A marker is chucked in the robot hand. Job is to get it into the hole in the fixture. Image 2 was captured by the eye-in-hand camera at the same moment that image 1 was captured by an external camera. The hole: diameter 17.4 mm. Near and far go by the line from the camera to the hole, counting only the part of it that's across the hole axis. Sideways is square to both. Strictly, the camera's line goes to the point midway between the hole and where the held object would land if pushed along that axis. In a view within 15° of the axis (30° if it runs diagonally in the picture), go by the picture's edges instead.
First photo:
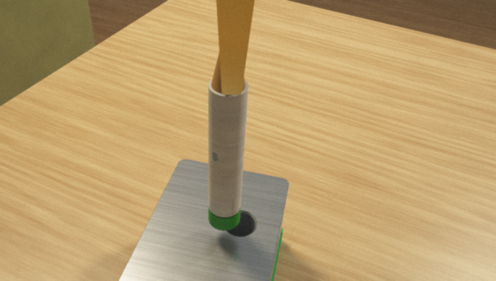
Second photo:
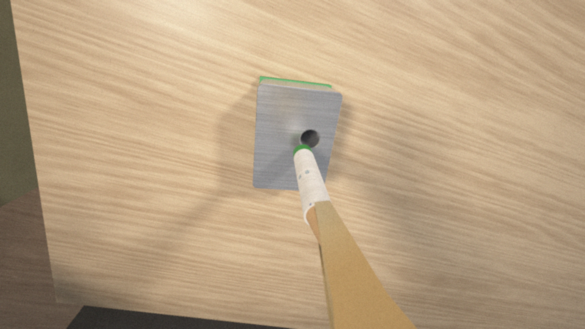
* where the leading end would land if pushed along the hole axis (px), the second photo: [300, 148]
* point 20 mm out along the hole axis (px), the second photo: [313, 147]
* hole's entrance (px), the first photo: [239, 223]
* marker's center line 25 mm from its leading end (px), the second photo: [305, 165]
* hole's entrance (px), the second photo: [310, 139]
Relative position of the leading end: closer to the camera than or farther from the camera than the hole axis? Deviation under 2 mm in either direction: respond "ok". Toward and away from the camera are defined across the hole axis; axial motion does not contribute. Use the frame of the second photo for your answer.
farther
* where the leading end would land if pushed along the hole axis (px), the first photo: [223, 233]
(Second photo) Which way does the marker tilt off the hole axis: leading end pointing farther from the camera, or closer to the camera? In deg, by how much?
0 deg
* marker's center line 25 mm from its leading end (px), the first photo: [225, 185]
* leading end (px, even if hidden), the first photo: [224, 219]
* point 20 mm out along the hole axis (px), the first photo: [241, 198]
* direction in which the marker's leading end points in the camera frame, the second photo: [-0.07, -0.43, 0.90]
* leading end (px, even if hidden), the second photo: [302, 152]
